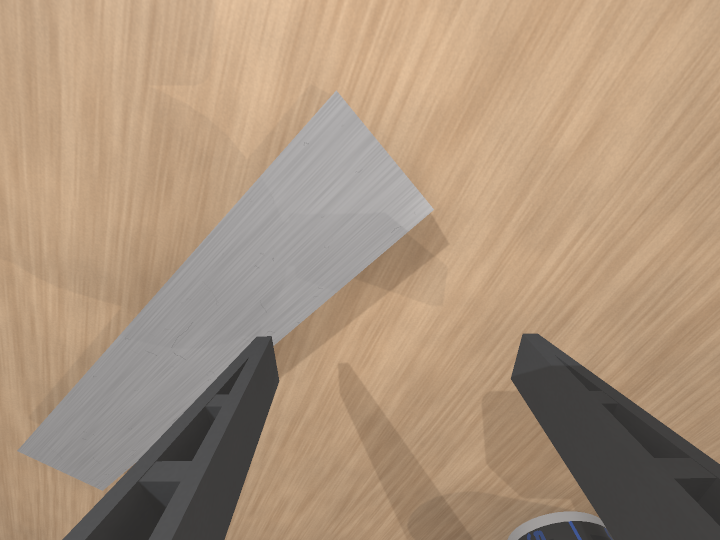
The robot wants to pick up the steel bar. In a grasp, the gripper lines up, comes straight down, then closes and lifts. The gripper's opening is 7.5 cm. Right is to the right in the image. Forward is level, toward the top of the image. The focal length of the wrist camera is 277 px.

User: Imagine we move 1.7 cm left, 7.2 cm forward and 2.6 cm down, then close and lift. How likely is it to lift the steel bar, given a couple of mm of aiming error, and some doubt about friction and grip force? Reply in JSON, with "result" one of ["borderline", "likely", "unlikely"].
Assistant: {"result": "unlikely"}

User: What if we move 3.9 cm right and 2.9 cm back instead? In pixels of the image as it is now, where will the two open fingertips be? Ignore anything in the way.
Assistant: [396, 424] and [609, 422]

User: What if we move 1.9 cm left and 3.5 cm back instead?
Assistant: [235, 435] and [442, 433]
